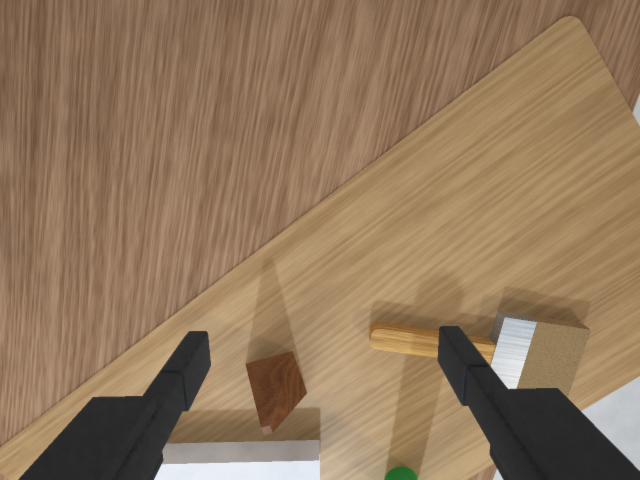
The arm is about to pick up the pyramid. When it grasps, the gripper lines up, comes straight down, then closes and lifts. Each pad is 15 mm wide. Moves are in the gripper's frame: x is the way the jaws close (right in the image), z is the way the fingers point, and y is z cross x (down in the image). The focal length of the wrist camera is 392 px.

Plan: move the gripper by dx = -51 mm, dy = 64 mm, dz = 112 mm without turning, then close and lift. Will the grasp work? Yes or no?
No

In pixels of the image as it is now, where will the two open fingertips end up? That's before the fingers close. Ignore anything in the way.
[190, 353] and [322, 350]

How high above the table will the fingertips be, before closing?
30 mm

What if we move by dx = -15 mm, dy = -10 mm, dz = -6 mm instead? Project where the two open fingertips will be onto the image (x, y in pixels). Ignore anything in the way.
[169, 335] and [407, 330]

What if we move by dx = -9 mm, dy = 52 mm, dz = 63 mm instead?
[229, 374] and [389, 371]

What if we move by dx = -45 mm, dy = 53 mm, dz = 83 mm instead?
[183, 359] and [330, 356]

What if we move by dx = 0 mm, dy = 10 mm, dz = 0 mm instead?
[211, 370] and [436, 365]
